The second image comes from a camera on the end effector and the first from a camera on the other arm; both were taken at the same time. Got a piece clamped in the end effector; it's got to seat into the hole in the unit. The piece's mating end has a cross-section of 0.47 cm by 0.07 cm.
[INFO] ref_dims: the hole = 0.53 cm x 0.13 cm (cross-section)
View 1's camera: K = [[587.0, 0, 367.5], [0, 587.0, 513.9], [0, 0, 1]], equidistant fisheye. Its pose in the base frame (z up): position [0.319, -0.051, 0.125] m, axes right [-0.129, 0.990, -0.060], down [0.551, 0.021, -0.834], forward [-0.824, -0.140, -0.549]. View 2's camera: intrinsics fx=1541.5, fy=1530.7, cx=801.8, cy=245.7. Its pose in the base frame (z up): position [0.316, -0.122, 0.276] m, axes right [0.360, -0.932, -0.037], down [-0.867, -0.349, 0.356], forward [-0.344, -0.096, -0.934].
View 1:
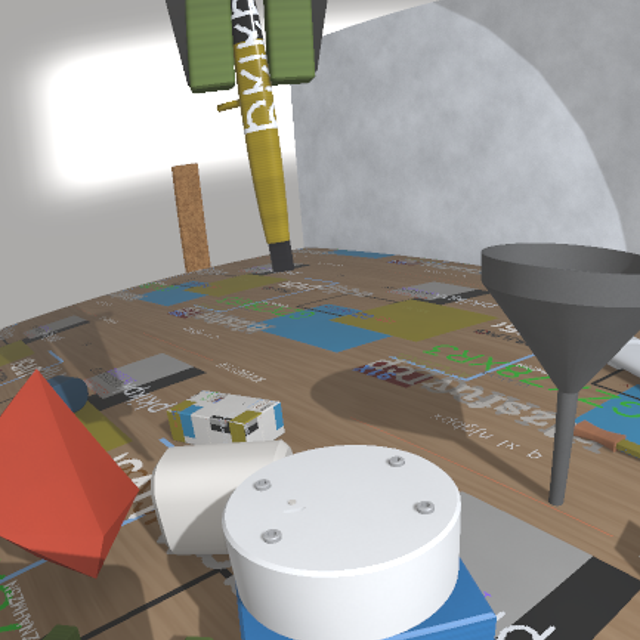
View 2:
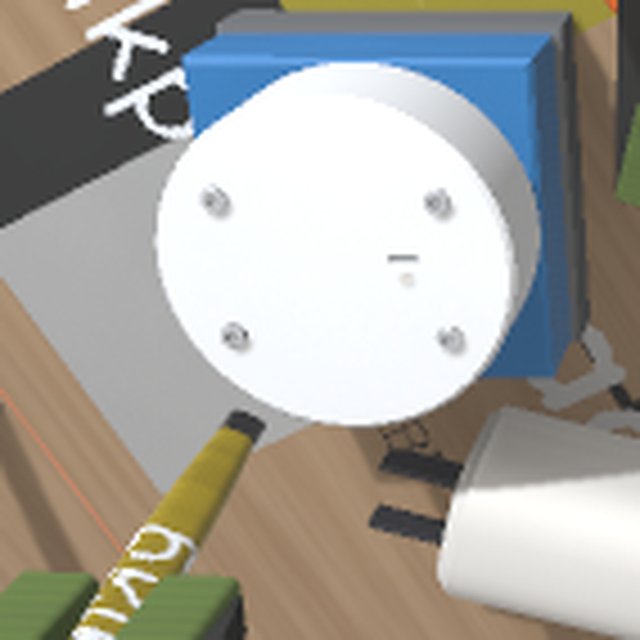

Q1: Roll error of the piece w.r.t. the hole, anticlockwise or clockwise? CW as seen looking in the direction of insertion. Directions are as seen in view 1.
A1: Clockwise
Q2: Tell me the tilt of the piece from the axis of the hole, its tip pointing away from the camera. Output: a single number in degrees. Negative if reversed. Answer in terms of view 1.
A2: -2
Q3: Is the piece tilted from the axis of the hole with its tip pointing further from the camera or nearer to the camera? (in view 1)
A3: Nearer
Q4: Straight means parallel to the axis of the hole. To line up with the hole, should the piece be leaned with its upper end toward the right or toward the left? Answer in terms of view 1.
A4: Its upper end should be leaned toward the right.
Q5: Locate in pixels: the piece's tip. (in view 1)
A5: (283, 271)
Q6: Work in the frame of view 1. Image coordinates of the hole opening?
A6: (294, 510)
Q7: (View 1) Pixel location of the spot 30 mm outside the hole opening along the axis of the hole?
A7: (277, 390)
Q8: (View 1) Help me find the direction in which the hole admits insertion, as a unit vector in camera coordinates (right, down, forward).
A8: [0.06, 0.83, 0.55]
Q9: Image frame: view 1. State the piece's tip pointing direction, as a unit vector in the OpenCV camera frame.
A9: [0.12, 0.84, 0.52]
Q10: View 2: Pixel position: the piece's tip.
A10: (249, 416)
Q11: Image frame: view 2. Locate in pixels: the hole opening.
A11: (404, 258)
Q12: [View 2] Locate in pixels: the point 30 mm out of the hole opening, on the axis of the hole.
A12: (344, 335)
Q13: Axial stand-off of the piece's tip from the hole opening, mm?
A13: 54.8 mm
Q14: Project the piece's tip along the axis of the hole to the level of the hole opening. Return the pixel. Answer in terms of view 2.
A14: (378, 258)
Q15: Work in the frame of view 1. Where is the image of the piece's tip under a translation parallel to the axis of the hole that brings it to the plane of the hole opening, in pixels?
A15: (311, 507)
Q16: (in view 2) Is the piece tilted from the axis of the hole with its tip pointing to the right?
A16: No
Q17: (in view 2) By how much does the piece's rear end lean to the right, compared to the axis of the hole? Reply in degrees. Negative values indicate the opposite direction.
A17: 3
